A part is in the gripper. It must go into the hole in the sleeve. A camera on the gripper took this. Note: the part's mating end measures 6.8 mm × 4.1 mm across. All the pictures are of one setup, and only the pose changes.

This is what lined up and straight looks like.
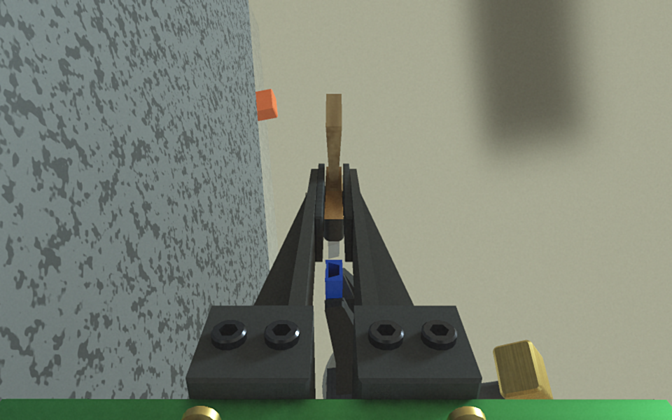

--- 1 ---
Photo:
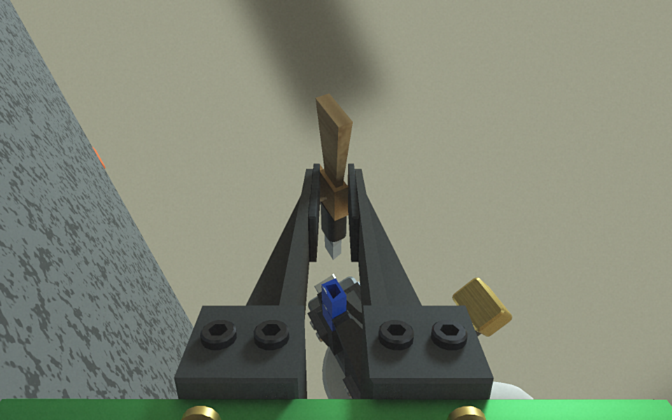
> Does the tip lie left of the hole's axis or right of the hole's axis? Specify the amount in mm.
0.0 mm

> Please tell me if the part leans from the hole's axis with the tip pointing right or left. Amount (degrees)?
left, 0.2 deg

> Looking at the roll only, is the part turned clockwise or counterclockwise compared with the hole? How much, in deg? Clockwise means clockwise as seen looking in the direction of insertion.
0.0 deg
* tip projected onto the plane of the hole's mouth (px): (333, 289)
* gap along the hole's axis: 29.1 mm

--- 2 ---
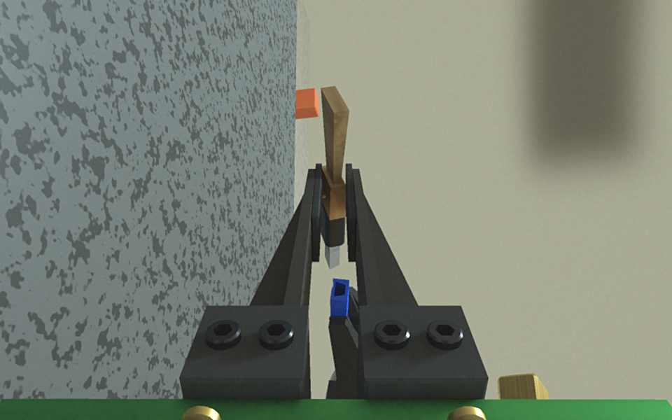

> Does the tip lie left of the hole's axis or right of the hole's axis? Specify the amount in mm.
left, 3.0 mm

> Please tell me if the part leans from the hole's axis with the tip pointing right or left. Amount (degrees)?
left, 0.5 deg

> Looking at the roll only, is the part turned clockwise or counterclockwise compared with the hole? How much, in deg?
counterclockwise, 22.6 deg
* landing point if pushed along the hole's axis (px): (332, 294)
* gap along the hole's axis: 24.7 mm

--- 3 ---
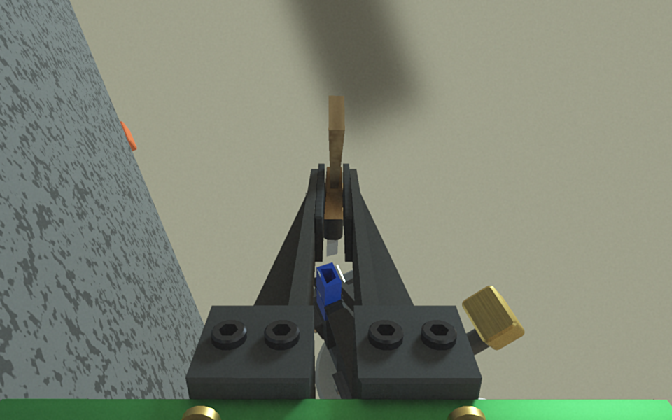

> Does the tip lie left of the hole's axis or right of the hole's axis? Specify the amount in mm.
right, 1.0 mm

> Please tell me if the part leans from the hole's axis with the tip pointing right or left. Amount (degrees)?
left, 0.2 deg

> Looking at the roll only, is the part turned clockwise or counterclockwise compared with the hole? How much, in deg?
clockwise, 21.3 deg
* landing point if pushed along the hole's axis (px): (331, 265)
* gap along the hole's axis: 11.4 mm

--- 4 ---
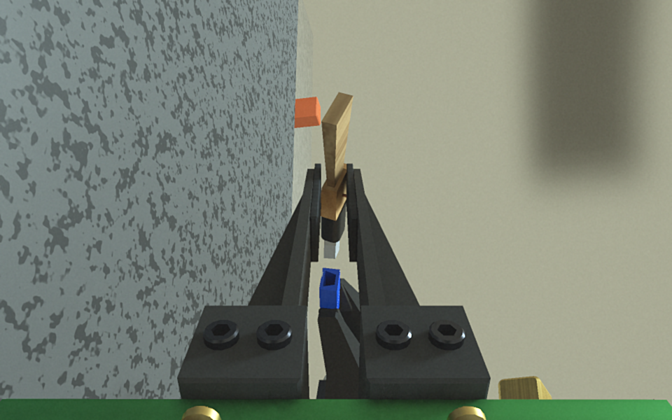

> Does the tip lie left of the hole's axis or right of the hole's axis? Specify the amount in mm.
right, 0.9 mm

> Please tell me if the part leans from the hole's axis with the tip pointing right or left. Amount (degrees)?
left, 1.3 deg

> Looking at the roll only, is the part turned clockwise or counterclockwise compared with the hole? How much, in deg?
clockwise, 12.9 deg
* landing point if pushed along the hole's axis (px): (332, 268)
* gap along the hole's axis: 10.8 mm

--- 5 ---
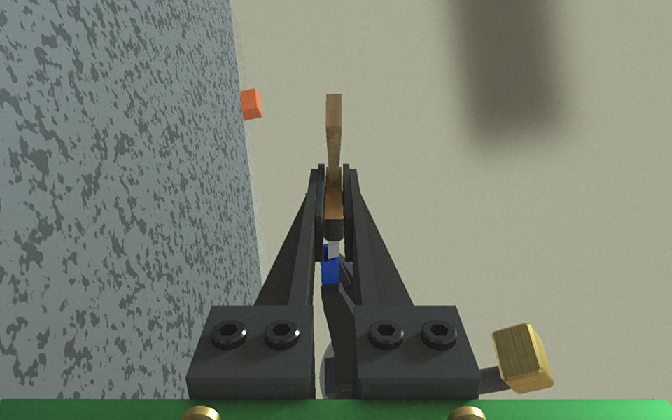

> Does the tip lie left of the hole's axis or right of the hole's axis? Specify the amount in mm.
right, 1.6 mm

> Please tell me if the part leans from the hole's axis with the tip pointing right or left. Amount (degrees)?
0.0 deg

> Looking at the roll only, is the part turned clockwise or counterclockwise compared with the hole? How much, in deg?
clockwise, 2.4 deg
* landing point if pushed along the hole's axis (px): (333, 257)
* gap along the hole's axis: 3.7 mm

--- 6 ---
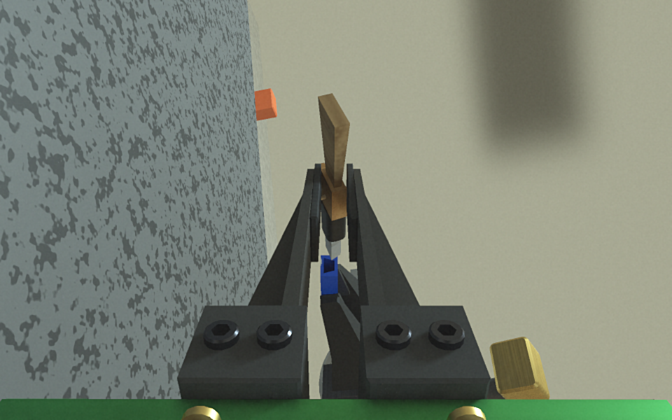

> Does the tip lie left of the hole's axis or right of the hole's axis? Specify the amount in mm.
right, 1.8 mm

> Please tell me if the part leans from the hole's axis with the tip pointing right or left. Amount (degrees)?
0.0 deg

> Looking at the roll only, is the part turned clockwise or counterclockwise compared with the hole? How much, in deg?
counterclockwise, 20.3 deg
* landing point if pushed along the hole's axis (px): (333, 268)
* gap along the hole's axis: 11.9 mm

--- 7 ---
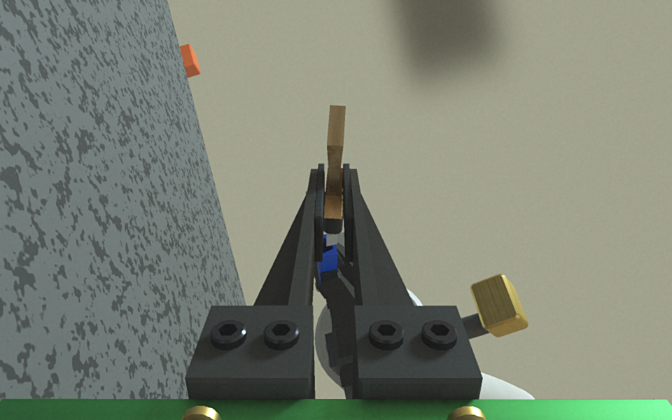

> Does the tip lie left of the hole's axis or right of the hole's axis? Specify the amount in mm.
right, 2.1 mm

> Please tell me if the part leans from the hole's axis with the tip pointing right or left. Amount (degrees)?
right, 0.1 deg

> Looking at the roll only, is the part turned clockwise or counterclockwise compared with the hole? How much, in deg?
clockwise, 14.0 deg
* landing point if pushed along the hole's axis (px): (332, 249)
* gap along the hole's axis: 8.6 mm
